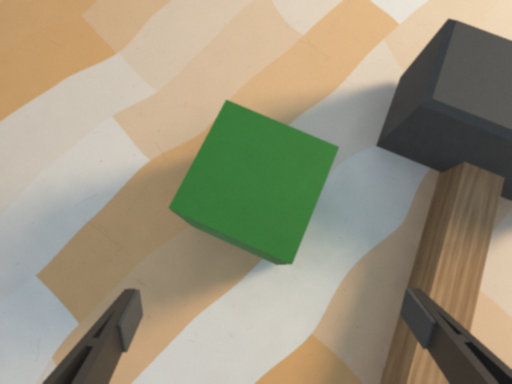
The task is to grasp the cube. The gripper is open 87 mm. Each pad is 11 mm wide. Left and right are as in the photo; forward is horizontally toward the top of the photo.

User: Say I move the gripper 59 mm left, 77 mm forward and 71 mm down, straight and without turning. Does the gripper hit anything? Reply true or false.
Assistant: true

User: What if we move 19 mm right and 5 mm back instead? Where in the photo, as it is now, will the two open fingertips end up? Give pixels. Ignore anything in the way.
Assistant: (198, 316) and (458, 314)

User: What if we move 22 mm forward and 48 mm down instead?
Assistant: (178, 244) and (348, 244)

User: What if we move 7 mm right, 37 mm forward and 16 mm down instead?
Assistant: (180, 202) and (388, 204)

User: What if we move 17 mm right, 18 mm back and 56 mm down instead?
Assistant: (209, 327) and (381, 325)
